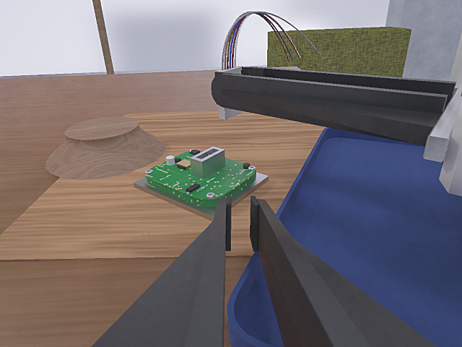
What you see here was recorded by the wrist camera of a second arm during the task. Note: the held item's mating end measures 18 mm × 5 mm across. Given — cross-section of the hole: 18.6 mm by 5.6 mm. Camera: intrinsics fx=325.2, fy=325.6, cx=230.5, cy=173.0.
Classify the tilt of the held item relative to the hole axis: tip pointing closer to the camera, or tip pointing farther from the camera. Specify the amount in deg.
0°
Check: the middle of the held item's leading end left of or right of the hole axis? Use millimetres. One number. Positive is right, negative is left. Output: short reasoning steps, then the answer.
Tip at [230, 115], hole at [207, 153]
Gap along the axis ≈ 25.6 mm
Pushed straight in, it lands at [231, 151]
Its miss has a component of 24.3 px right
Scale that way ≈ 1.45 px/mm
Offset = 24.3 / 1.45 = 16.8 mm
So: 16.8
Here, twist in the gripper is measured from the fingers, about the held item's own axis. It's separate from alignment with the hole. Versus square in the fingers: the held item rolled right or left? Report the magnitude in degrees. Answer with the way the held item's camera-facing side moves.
0°
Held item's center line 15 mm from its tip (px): [229, 93]
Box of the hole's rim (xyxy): [195, 148, 219, 159]
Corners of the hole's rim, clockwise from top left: [195, 157], [213, 148], [219, 150], [201, 159]
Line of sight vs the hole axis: 67°
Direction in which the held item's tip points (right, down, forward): [0.03, 0.89, 0.45]
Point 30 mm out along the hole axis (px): [204, 111]
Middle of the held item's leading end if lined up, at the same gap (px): [205, 117]
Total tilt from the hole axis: 0°
